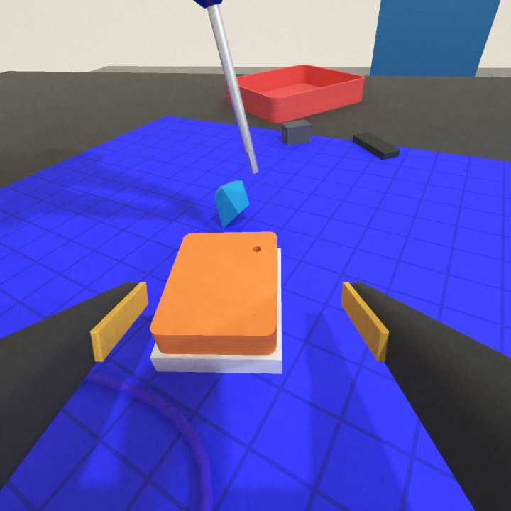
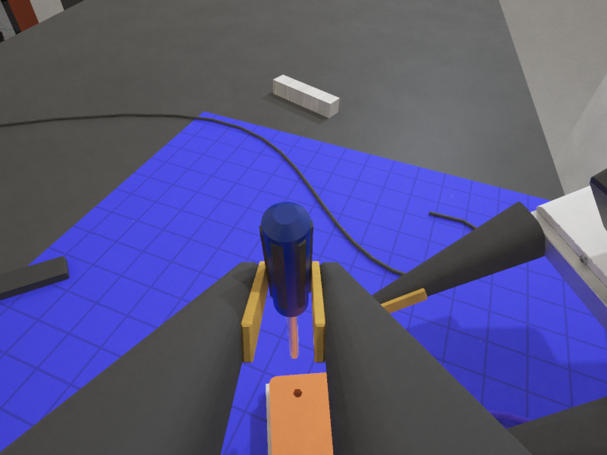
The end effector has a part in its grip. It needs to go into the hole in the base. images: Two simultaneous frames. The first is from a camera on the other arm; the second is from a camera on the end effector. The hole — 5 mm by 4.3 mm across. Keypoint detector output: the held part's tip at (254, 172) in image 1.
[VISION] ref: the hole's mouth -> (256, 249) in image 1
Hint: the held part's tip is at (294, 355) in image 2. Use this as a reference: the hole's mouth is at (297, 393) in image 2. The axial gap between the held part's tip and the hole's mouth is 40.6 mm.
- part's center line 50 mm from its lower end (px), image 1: (220, 35)
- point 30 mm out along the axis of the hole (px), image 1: (252, 197)
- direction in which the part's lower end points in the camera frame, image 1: [0.23, 0.78, 0.58]
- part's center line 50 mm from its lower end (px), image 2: (291, 313)
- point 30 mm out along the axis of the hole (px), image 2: (299, 367)
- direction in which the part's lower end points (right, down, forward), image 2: [0.00, 0.56, 0.83]
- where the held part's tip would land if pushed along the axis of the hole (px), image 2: (292, 391)
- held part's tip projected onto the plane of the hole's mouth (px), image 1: (259, 245)
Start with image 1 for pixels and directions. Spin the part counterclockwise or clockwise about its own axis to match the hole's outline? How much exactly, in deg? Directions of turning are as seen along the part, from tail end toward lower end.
Hard to tell from this view: probably between 19.0° clockwise and 11.0° counterclockwise. A closer look or another angle would help.
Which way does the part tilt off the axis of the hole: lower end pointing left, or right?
right
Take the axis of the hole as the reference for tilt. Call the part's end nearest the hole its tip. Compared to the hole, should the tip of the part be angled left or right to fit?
Left.
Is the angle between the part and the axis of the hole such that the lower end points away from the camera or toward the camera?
toward
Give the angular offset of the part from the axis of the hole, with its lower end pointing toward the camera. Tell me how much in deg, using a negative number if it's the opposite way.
+4.2
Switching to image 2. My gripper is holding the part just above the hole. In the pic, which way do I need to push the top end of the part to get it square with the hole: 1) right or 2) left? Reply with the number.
1
